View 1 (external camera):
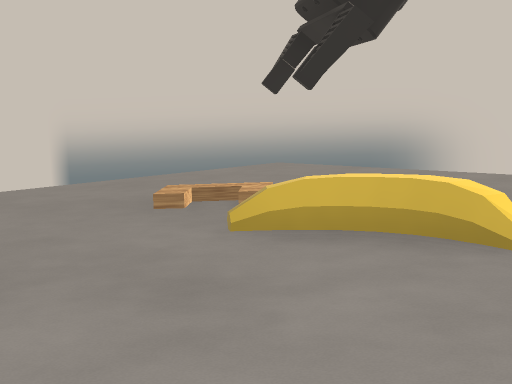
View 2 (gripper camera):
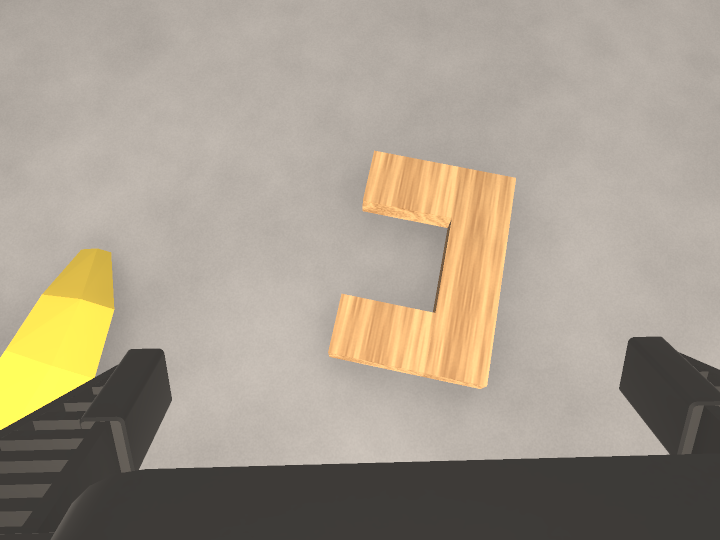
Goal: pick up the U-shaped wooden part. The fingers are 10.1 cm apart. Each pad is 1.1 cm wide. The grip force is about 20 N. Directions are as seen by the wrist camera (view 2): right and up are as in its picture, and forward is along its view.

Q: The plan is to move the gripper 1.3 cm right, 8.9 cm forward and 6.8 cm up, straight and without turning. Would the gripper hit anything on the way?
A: No.

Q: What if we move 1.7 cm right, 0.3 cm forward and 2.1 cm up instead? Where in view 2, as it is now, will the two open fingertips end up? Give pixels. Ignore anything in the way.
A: (250, 280) and (693, 271)

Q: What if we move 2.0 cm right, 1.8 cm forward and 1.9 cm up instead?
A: (272, 287) and (666, 279)

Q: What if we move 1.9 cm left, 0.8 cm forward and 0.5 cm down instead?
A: (100, 390) and (528, 379)

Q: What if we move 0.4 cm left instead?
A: (153, 375) and (606, 364)

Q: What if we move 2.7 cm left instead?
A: (48, 375) and (503, 364)
